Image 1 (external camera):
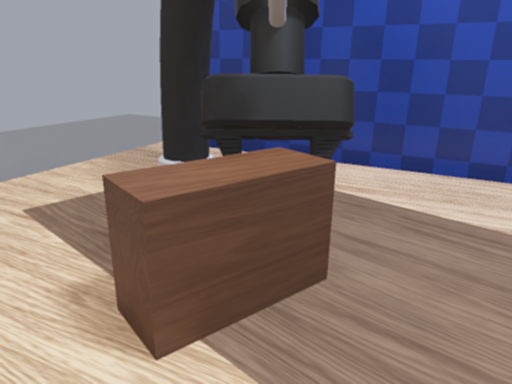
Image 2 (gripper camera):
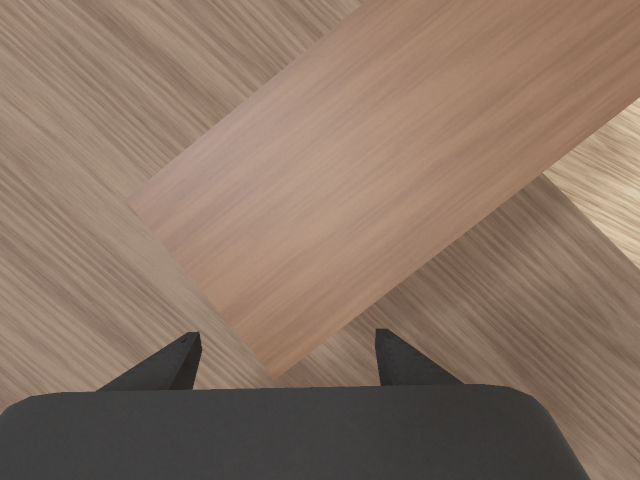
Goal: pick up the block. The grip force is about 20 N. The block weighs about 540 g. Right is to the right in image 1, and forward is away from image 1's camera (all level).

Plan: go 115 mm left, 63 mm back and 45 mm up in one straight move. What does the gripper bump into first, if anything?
The block
